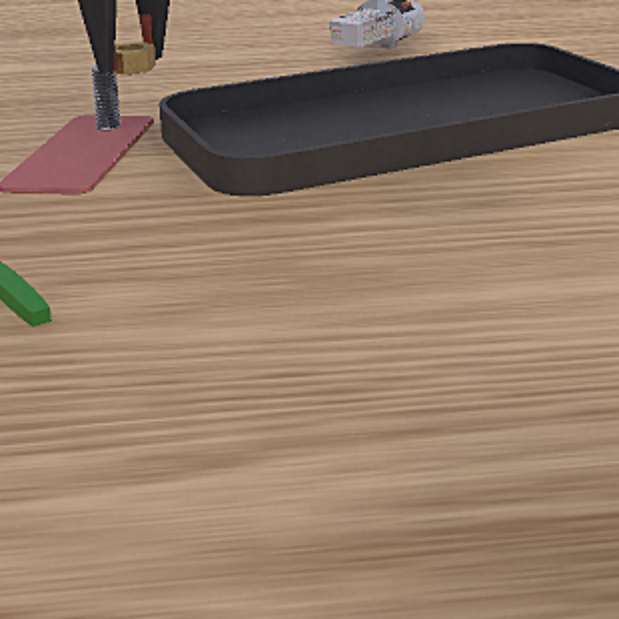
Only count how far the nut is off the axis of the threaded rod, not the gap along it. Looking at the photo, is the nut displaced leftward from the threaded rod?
No
